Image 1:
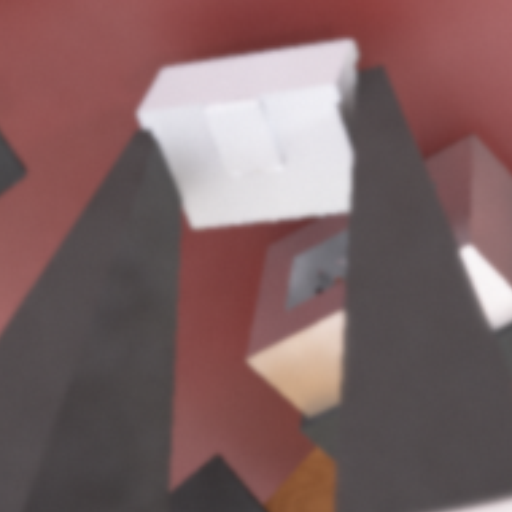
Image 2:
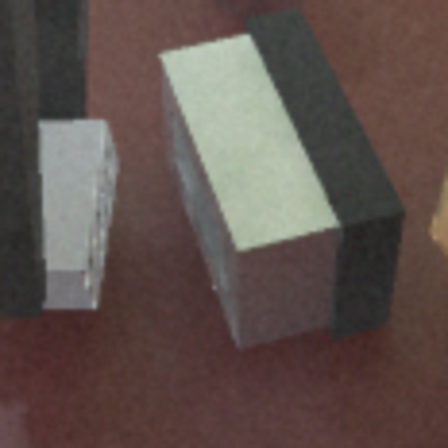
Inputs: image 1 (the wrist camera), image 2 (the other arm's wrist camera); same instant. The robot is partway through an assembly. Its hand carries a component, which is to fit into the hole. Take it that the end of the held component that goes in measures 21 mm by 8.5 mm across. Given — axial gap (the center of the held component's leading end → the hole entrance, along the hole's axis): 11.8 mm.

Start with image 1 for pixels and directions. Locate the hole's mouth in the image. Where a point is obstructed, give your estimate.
(360,246)
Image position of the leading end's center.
(289,196)
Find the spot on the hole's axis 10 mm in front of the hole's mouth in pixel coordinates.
(305,191)
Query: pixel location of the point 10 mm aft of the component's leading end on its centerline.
(262,123)
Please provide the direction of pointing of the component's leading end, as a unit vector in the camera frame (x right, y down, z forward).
[0.29, 0.84, 0.46]
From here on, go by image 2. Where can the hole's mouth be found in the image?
(198,199)
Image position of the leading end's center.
(102,213)
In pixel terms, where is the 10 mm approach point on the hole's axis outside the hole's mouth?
(117,219)
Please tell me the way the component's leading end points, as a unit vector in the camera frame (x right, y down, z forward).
[0.99, 0.00, -0.16]
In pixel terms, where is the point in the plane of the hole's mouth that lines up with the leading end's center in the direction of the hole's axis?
(199,190)
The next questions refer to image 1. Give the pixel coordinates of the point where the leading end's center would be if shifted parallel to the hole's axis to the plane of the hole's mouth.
(355,261)
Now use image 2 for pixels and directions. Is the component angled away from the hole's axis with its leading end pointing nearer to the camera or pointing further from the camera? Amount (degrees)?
18° nearer
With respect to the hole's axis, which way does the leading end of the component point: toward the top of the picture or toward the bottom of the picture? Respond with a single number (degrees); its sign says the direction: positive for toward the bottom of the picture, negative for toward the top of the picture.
+13
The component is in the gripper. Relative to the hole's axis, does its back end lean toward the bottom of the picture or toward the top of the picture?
Up
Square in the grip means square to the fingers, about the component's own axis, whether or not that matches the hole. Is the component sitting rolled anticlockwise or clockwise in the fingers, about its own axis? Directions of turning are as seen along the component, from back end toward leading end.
Clockwise
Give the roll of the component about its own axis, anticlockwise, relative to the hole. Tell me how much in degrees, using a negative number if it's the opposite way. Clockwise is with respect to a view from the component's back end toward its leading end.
-4
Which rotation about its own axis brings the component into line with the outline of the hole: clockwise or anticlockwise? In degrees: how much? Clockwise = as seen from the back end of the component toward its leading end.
4° anticlockwise
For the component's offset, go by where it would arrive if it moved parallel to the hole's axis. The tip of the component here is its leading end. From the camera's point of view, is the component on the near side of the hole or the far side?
The near side.
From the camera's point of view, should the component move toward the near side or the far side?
Toward the far side.
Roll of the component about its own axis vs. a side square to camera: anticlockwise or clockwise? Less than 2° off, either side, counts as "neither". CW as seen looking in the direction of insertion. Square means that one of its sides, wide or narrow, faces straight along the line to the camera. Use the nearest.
Anticlockwise
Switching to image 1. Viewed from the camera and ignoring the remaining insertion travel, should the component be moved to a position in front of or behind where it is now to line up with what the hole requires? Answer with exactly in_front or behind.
behind
